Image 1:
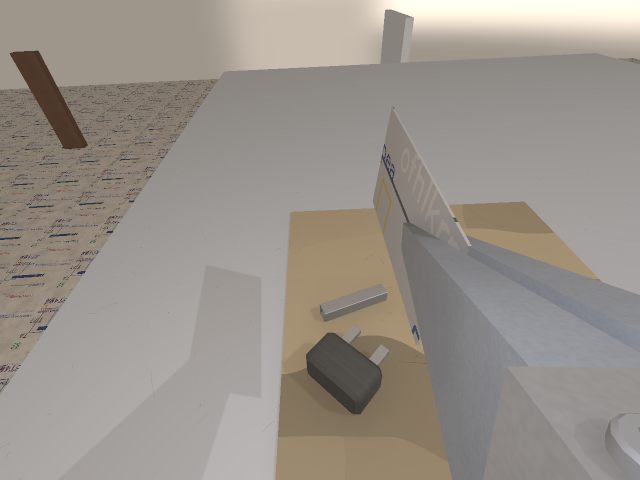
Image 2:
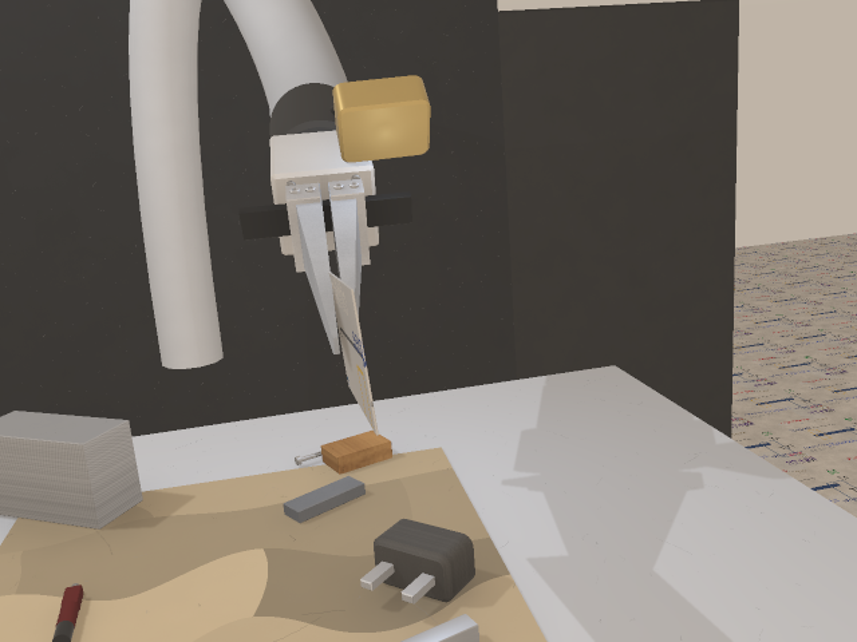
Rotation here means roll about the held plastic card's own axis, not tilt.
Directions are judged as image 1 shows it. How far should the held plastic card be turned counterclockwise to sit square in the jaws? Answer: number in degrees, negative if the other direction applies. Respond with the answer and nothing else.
3
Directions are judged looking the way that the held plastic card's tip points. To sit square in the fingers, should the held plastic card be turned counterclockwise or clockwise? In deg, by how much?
counterclockwise, 3°
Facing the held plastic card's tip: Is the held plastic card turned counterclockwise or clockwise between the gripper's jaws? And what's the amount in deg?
counterclockwise, 3°
